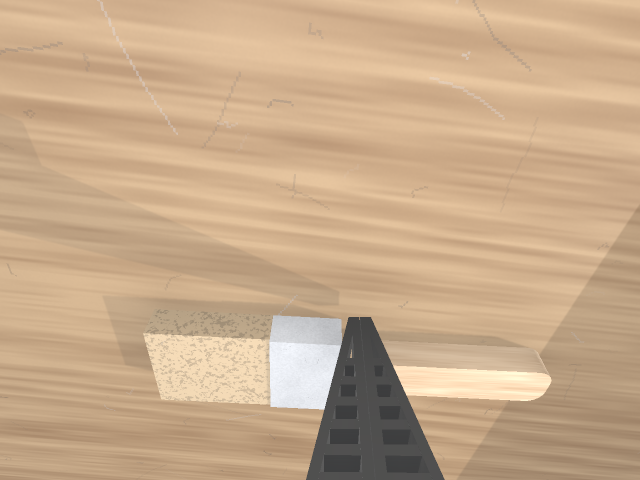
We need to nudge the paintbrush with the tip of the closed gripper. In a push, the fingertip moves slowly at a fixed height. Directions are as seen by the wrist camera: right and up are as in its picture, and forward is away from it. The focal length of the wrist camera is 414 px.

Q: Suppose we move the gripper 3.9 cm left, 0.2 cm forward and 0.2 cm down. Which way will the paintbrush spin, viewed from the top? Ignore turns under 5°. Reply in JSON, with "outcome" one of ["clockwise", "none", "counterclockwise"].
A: {"outcome": "none"}

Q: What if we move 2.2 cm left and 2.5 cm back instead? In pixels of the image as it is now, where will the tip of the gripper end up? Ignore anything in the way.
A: (292, 341)
